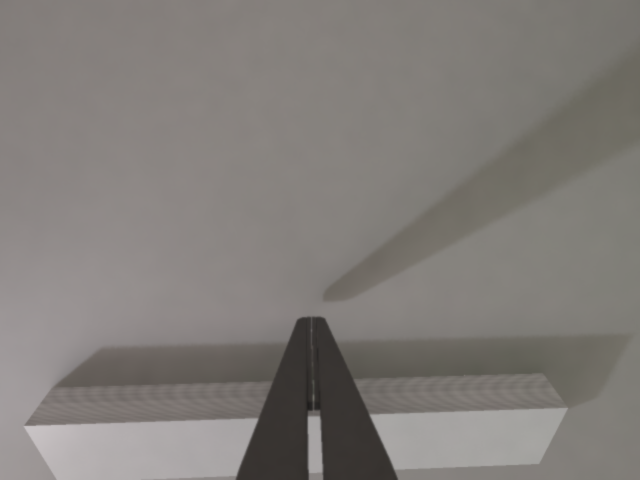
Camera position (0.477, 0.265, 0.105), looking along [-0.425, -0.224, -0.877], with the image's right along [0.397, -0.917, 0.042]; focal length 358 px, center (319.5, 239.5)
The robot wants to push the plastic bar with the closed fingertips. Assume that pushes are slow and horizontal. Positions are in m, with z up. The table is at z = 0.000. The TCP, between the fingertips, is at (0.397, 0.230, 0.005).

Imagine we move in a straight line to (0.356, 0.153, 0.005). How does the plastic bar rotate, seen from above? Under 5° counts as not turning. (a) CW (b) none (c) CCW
a

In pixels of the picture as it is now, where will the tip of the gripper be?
(430, 431)

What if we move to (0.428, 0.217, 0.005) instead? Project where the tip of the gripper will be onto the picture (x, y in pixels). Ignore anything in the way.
(383, 263)

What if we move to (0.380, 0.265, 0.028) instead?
(184, 379)

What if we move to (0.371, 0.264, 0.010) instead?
(194, 354)
